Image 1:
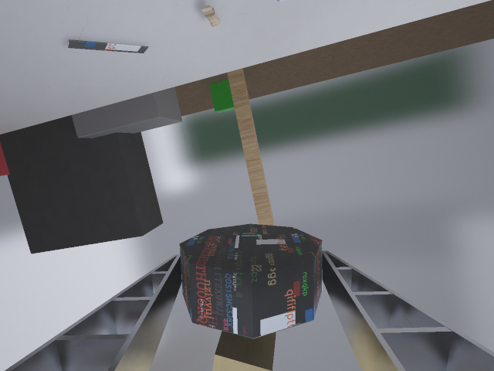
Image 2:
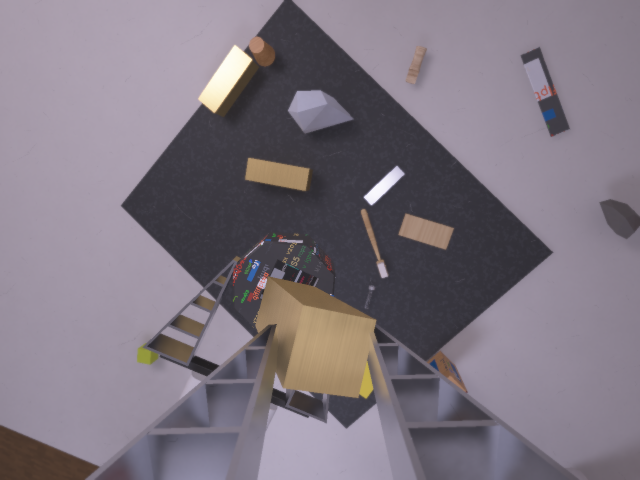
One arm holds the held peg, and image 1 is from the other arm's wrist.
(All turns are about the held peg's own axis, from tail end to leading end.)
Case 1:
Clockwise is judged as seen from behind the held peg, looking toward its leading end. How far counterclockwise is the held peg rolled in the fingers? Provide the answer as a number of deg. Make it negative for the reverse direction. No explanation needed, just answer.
-16

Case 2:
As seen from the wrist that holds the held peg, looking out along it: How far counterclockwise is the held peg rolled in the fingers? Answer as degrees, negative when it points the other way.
-16

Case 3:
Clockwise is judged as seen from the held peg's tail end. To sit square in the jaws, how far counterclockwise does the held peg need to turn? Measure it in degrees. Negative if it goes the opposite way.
16

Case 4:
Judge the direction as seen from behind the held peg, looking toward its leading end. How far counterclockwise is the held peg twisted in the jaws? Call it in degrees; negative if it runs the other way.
-16
